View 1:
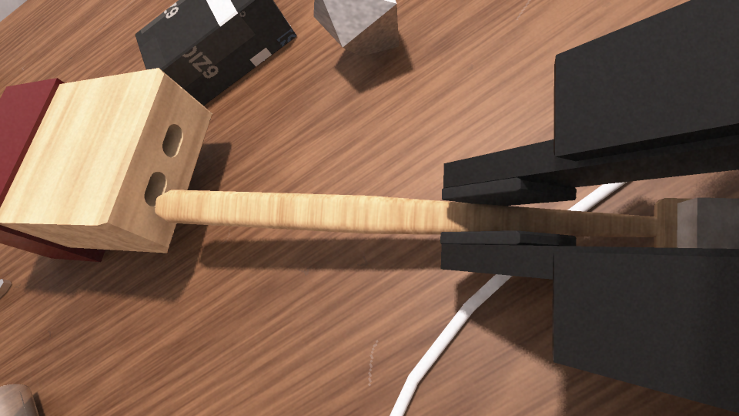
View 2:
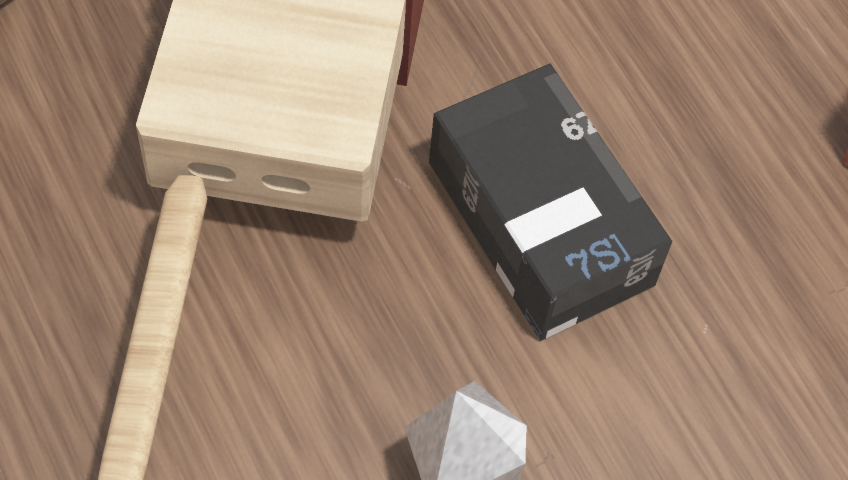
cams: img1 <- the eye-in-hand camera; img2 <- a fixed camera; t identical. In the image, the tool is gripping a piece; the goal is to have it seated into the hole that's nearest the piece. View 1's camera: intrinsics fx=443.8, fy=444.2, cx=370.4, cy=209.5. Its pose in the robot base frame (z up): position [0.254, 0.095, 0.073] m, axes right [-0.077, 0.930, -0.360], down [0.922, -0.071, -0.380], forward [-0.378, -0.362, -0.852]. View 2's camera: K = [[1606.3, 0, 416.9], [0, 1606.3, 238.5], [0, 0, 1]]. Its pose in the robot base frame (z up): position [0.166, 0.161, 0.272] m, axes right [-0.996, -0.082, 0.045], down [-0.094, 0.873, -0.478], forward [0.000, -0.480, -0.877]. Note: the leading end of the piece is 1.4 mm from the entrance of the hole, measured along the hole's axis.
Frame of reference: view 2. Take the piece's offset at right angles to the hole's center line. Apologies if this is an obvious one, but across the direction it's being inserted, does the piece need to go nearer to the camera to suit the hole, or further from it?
nearer
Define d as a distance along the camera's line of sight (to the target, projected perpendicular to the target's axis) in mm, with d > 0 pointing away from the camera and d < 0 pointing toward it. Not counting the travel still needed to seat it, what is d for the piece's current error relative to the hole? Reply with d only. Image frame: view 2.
2.4
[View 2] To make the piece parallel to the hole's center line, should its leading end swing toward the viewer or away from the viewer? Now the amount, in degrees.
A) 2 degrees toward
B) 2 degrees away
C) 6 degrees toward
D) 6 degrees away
D
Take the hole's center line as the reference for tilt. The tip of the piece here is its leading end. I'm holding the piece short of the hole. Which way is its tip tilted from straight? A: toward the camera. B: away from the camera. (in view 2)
A
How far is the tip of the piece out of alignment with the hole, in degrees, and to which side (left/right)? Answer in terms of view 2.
2 degrees, left
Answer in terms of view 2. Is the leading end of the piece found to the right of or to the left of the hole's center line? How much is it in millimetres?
left, 3.8 mm
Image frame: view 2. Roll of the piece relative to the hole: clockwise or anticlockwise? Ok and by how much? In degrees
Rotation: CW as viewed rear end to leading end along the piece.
anticlockwise, 16 degrees
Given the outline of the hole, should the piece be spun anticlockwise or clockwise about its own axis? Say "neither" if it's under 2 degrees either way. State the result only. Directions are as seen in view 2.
clockwise
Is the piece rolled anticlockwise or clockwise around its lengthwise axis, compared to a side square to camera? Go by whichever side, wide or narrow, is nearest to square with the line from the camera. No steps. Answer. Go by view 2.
anticlockwise
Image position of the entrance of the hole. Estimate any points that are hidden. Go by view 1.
[156, 189]
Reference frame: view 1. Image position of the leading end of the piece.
[159, 205]
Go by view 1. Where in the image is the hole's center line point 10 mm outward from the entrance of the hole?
[183, 188]
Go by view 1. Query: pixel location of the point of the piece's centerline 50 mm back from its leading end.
[331, 213]
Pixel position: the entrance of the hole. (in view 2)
[211, 171]
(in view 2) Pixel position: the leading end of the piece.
[190, 178]
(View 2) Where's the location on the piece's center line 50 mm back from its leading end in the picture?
[135, 415]
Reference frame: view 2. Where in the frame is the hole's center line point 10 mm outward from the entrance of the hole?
[200, 214]
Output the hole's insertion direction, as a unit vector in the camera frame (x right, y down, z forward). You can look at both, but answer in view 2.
[0.16, -0.86, 0.48]
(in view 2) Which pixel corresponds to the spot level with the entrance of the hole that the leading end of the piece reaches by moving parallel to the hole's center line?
[191, 172]
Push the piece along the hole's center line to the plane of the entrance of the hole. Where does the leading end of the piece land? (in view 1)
[155, 205]
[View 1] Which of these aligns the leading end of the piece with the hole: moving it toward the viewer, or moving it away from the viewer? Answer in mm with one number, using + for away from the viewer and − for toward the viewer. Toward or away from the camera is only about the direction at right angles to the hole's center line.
0.2
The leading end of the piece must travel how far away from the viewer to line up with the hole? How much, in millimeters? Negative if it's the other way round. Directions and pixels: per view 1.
0.2
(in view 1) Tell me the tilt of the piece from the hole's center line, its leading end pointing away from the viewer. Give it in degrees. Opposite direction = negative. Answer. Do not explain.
-6
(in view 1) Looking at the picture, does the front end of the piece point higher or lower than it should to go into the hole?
higher
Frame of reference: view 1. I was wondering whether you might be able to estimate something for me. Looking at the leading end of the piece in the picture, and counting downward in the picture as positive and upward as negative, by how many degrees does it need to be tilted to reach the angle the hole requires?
+2°
